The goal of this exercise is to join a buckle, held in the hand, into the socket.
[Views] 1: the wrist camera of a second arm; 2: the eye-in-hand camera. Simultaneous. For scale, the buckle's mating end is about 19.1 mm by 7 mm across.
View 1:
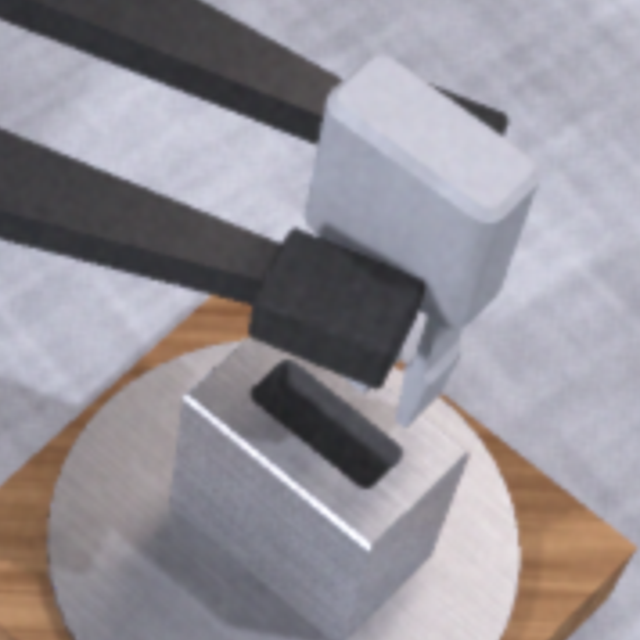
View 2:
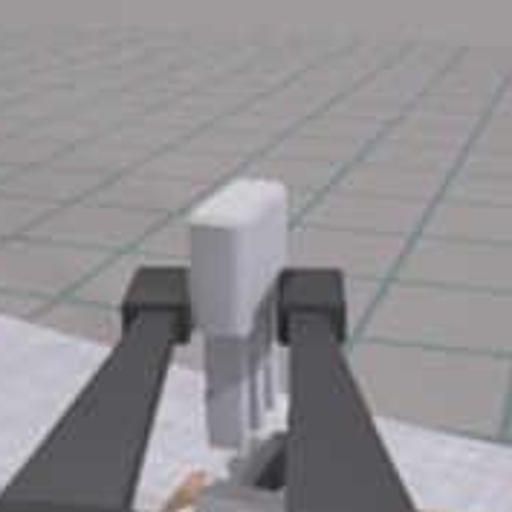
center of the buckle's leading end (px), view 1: [370, 369]
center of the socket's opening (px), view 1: [326, 423]
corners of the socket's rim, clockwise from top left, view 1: [244, 394], [287, 355], [409, 452], [366, 493]
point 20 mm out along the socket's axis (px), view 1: [351, 324]
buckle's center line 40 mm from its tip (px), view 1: [432, 140]
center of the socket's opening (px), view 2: [276, 459]
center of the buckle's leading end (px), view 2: [243, 425]
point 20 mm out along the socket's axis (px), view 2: [275, 356]
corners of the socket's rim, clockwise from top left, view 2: [273, 429], [315, 435], [279, 492], [234, 484]
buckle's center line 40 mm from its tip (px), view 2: [238, 206]
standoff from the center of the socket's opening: 5.3 mm
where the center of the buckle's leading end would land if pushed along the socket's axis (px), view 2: [244, 451]
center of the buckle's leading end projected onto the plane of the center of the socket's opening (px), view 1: [363, 394]

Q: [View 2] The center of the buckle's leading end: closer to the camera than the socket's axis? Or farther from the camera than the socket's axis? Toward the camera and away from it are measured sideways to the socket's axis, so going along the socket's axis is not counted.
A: farther

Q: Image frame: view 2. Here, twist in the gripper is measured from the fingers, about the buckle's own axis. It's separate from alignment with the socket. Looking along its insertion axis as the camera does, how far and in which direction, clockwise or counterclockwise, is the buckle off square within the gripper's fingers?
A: It's 16° clockwise off square in the fingers.

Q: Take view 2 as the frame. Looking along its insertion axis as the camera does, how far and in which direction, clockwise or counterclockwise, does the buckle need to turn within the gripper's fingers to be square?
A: It needs to turn 16° counterclockwise in the fingers.

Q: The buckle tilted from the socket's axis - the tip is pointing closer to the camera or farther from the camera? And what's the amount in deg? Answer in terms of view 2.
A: 0°

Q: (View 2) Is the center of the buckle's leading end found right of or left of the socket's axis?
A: left

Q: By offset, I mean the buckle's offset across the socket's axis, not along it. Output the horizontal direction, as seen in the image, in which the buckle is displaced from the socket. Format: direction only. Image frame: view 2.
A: left
